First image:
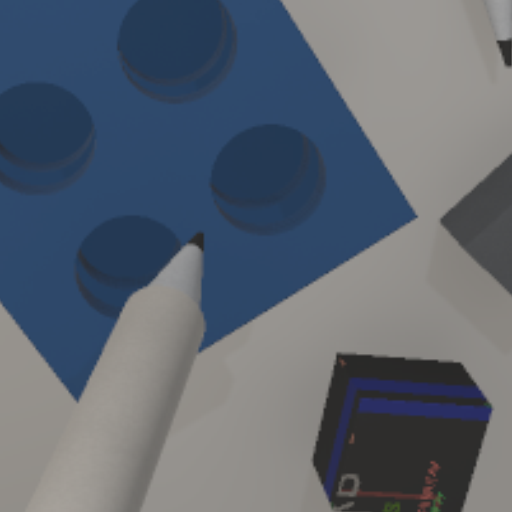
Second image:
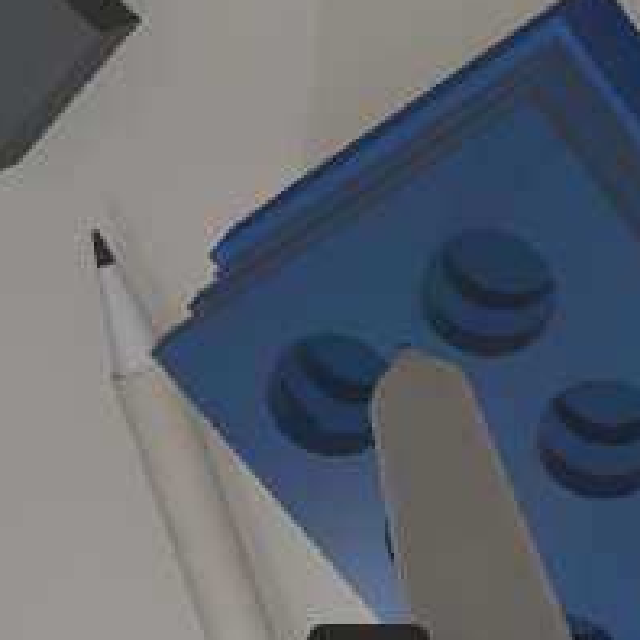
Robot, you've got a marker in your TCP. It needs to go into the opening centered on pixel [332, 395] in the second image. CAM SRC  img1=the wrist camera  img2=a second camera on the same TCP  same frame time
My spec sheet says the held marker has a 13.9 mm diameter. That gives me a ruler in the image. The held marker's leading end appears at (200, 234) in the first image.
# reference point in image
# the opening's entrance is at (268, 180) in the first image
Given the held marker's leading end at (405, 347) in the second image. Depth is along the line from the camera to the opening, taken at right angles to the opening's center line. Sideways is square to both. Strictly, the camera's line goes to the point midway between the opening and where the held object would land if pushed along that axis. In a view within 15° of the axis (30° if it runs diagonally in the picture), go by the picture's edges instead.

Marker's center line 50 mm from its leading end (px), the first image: (137, 384)
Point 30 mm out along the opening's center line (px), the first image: (294, 228)
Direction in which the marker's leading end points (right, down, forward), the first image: [0.27, -0.47, 0.84]
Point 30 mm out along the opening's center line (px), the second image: (280, 495)
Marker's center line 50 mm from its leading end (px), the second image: (434, 448)
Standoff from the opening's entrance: 2.7 mm
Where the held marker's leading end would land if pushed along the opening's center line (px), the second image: (408, 339)
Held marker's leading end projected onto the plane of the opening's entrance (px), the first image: (198, 230)
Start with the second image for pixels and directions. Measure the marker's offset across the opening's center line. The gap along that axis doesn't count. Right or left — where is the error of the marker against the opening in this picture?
Right
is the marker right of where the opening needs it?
yes
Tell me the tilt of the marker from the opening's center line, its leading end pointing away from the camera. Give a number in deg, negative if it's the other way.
16
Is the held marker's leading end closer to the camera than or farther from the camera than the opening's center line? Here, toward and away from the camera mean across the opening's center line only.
Closer
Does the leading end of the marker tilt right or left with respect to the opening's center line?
Left
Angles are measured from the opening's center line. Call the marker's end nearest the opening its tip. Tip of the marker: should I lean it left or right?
Right.
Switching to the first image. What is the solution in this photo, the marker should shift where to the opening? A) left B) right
B
